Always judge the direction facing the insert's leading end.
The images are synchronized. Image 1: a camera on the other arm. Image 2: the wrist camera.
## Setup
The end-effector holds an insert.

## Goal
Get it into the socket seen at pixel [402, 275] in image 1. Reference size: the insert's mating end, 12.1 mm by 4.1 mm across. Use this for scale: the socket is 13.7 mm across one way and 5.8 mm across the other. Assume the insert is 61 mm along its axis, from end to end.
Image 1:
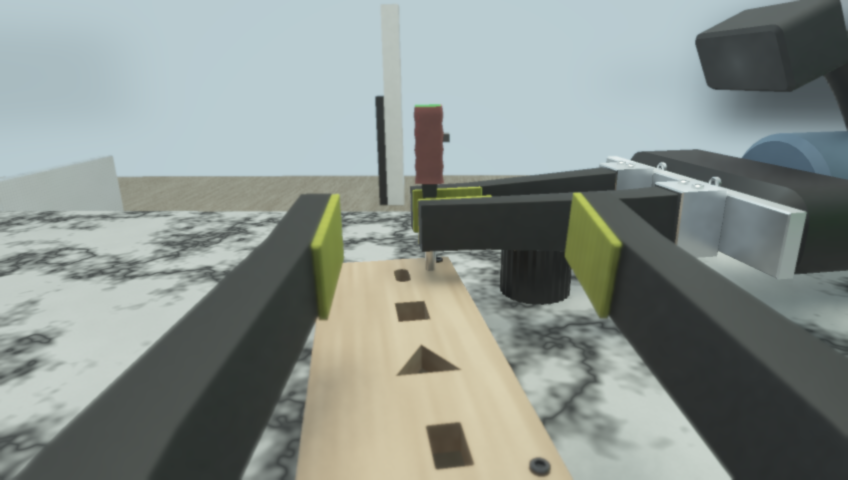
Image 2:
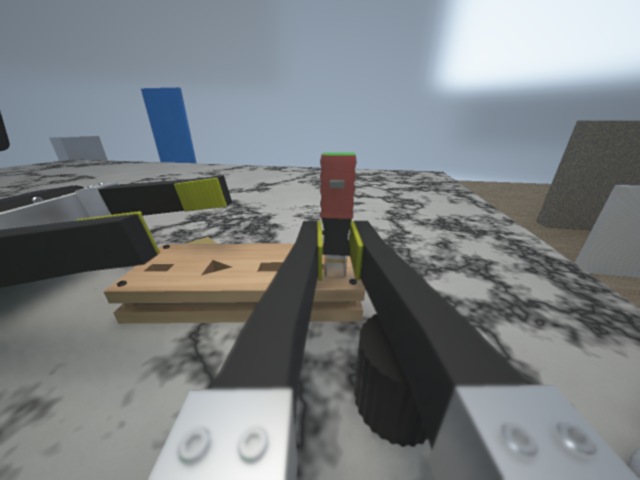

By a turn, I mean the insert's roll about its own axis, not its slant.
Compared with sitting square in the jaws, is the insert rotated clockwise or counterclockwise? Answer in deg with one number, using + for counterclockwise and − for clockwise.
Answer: 8
